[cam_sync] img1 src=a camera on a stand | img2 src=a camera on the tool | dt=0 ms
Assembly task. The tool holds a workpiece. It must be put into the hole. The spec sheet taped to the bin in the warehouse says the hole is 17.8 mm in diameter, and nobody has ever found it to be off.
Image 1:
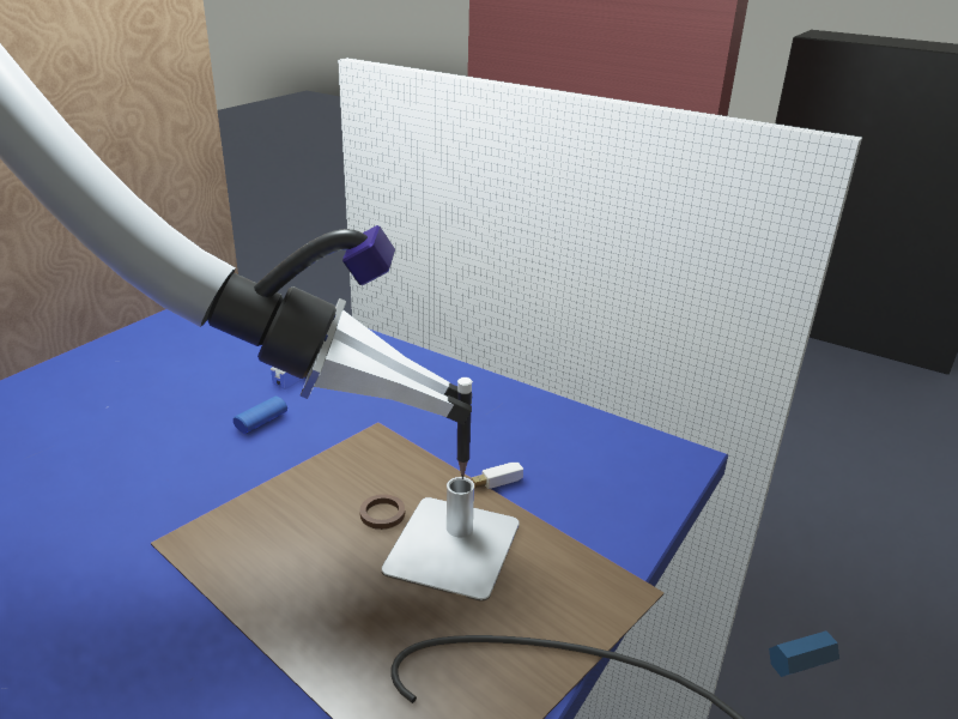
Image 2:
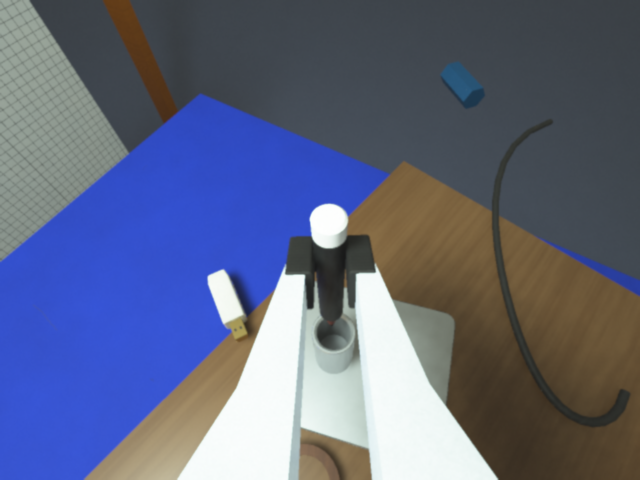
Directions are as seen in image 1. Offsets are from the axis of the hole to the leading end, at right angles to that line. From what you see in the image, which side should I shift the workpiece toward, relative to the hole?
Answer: The left
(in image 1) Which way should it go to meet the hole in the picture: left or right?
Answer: Left
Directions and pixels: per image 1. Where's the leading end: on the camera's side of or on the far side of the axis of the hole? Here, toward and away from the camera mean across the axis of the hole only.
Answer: far side
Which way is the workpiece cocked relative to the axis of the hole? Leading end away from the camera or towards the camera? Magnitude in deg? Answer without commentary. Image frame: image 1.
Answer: 0 degrees
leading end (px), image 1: (462, 478)
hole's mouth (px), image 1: (460, 485)
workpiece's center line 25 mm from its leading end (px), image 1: (463, 454)
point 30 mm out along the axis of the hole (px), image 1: (461, 455)
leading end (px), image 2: (331, 325)
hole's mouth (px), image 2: (333, 331)
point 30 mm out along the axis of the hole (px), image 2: (333, 310)
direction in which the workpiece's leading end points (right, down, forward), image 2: [0.01, 0.52, 0.85]
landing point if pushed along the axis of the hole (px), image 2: (331, 329)
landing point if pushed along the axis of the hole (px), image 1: (462, 484)
